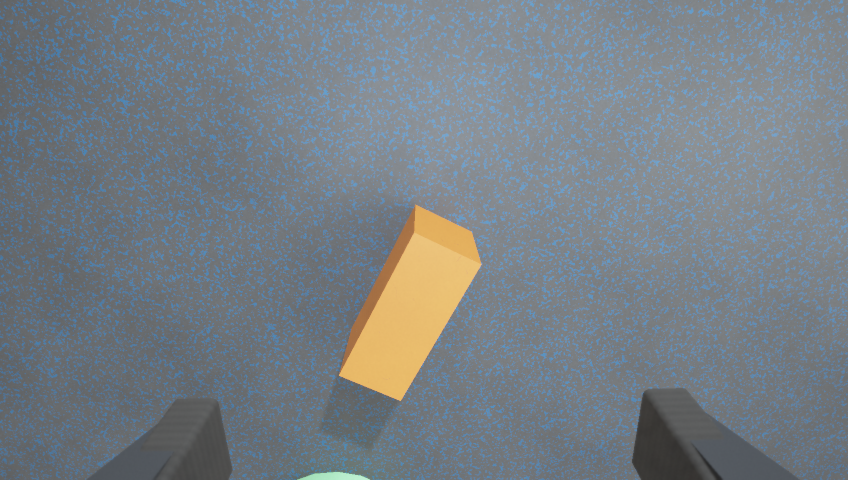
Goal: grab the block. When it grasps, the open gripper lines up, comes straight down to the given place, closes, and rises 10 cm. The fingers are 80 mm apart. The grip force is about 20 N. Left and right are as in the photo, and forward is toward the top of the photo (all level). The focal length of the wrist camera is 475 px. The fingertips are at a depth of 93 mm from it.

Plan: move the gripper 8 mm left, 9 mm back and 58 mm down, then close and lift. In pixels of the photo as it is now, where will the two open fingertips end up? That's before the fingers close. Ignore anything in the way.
(275, 324) and (527, 319)

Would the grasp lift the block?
No
